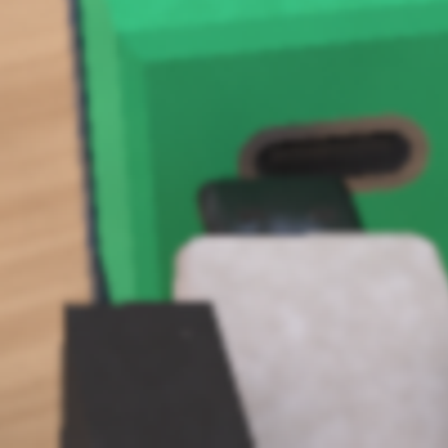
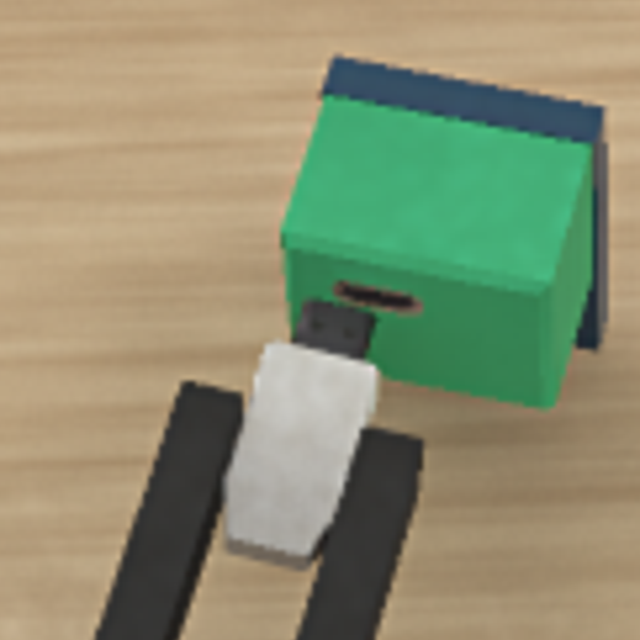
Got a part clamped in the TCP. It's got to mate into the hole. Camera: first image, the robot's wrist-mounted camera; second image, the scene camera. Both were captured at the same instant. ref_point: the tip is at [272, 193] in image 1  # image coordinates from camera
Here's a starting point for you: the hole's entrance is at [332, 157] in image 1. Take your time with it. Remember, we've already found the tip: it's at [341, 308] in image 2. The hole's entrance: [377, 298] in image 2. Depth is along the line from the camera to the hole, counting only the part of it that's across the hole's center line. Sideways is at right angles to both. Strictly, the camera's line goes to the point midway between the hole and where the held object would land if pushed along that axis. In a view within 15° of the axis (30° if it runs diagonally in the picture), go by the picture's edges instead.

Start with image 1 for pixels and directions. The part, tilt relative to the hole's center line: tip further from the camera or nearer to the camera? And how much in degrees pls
5 degrees nearer
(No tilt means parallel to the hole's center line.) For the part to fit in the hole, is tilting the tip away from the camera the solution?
Yes
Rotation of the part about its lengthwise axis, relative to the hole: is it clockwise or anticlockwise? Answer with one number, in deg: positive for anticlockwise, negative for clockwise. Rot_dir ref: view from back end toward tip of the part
-6
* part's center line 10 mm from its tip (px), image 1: [314, 325]
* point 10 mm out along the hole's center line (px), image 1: [378, 269]
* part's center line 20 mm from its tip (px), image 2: [292, 470]
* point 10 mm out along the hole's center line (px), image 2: [353, 374]
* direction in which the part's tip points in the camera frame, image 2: [0.21, -0.81, 0.54]
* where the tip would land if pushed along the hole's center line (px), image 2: [345, 294]
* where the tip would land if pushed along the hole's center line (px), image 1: [265, 174]
